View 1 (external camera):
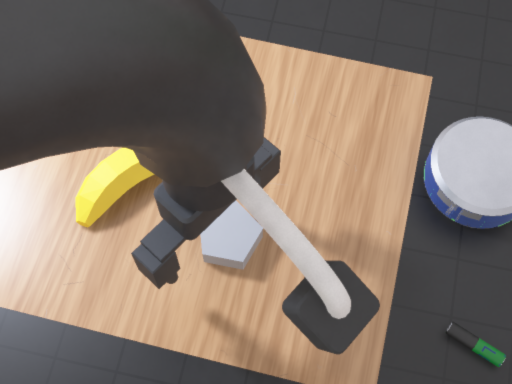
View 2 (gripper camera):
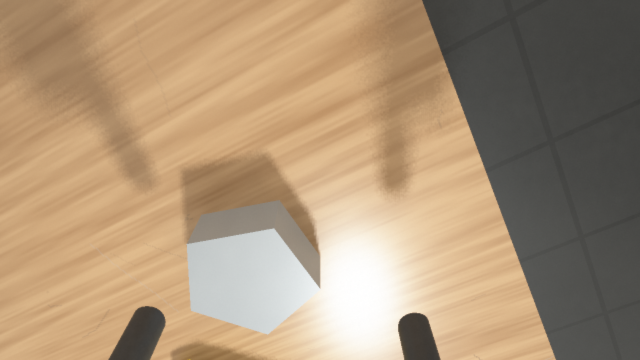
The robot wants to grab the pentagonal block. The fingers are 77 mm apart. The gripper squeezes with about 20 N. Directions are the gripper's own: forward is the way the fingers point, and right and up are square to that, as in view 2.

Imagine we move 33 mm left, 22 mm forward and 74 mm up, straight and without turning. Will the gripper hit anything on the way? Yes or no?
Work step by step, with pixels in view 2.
Path of the gripper's tip: (282, 320) to (174, 79)
Height above the table: 34 mm to 11 mm
Nothing is in the way.
Answer: No
